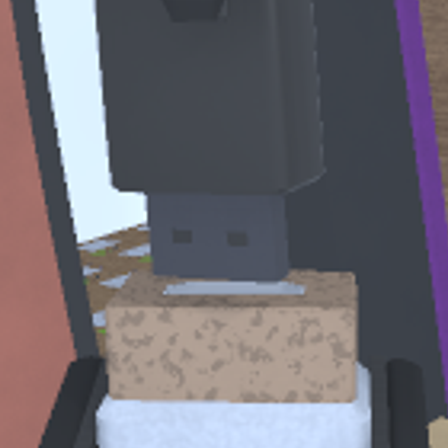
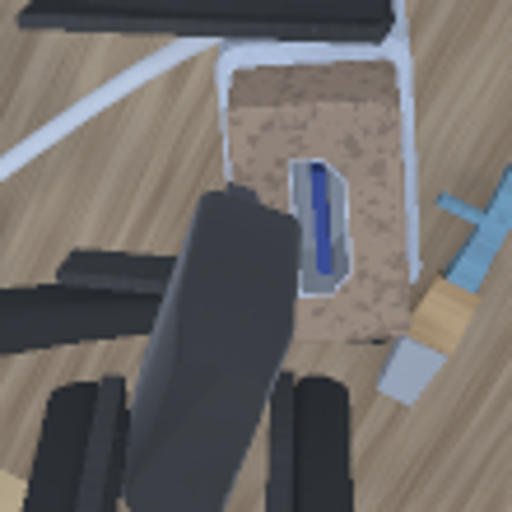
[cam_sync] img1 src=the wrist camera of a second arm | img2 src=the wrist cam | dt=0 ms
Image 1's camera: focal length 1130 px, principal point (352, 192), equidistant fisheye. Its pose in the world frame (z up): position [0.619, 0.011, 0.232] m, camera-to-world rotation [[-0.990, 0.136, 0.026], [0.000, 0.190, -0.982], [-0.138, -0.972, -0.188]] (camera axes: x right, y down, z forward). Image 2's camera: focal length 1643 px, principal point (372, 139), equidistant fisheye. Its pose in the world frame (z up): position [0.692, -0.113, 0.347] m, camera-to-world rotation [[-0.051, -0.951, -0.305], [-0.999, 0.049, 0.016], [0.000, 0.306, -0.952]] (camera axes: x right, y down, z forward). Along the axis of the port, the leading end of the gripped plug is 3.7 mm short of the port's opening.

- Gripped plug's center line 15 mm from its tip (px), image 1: (211, 123)
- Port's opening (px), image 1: (235, 288)
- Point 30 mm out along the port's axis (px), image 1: (231, 4)
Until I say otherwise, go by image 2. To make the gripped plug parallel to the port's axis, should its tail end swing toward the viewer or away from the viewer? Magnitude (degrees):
Away, 3°
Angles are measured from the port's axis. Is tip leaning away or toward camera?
away
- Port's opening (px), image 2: (321, 228)
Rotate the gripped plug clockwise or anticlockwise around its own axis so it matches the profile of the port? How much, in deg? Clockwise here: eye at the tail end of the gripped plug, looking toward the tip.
Anticlockwise, 23°
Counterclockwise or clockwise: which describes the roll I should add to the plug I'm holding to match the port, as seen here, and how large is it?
Counterclockwise, 23°.
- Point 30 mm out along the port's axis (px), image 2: (321, 411)
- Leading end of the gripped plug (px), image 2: (227, 251)
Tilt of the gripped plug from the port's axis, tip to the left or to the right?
Right
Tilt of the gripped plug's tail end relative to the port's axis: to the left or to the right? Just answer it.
Left
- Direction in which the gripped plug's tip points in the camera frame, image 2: [0.00, -0.38, 0.93]
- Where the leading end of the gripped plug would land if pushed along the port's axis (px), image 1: (225, 310)
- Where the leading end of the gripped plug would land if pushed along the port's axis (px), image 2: (229, 232)
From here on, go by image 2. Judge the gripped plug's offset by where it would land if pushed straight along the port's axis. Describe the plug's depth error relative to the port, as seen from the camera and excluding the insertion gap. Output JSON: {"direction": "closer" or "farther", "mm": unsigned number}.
{"direction": "farther", "mm": 0.9}
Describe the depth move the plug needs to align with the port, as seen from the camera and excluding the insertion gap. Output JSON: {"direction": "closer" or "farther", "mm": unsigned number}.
{"direction": "closer", "mm": 0.9}
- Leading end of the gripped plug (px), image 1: (224, 274)
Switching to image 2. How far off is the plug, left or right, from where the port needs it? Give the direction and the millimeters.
8.7 mm left
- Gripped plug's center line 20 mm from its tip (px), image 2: (209, 358)
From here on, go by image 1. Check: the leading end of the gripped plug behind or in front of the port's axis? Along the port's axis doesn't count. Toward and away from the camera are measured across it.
In front
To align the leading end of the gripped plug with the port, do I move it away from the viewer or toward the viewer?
Away
